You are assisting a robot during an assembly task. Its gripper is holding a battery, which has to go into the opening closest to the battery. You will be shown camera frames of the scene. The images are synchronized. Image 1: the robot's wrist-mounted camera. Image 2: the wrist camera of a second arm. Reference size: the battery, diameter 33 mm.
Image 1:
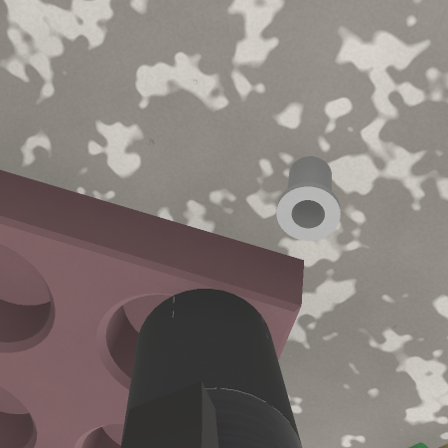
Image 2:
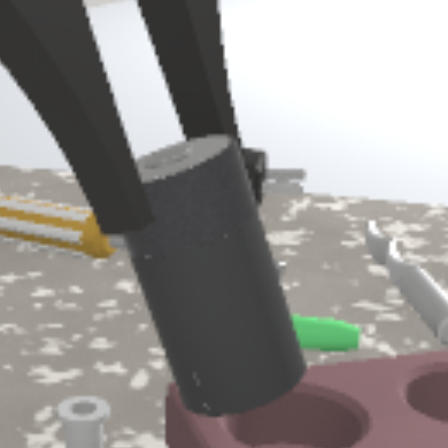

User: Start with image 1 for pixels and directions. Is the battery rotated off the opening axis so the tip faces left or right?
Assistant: left
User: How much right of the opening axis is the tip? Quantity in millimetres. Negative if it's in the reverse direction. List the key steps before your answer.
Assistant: Tip at [204, 351], opening at [168, 352]
Gap along the axis ≈ 6.6 mm
Pushed straight in, it lands at [208, 332]
Its miss has a component of 33.9 px right
Scale that way ≈ 3.93 px/mm
Offset = 33.9 / 3.93 = 8.6 mm
Answer: 8.6
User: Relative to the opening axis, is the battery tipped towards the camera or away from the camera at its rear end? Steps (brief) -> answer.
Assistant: Tip at [204, 351]
10 mm back along its center line: [205, 372]
If it were straight, that would be at [197, 381]
The difference has a component of 9.2 px towards the camera
At about 3.14 px/mm, that's 9.2 / 3.14 = 2.9 mm
Its rear end leans asin(2.9 / 10) = 17° that way, so its tip points away from the camera
Answer: towards
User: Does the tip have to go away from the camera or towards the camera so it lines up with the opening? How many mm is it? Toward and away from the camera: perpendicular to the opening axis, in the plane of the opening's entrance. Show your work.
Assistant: Image 1: tip at [204, 351], opening at [168, 352]
Image 2: tip at [243, 383], opening at [293, 416]
Let g be the gap along the axis, d the offset away from image 1's camera, and s the offset to the right in image 1
s ≈ 8.6 mm
In image 1 it looks -2.8 mm out along the axis: 0.71 g + 0.71 d - 0.03 s = -2.8
In image 2 it looks -13.0 mm across the axis (right is positive): 0.91 d - 0.41 s = -13.0
Solving: g = 6.8 mm, d = -10.4 mm
Answer: away, 10.4 mm
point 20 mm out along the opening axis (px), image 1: [150, 412]
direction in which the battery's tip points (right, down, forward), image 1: [-0.02, -0.27, 0.96]
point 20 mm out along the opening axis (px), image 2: [297, 345]
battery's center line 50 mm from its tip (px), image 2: [183, 202]
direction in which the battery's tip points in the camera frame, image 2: [0.33, 0.88, 0.36]
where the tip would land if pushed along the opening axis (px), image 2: [242, 406]
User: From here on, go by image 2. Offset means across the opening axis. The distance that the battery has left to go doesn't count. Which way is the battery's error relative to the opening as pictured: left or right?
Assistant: Left
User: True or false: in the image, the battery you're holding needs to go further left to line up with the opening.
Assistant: False
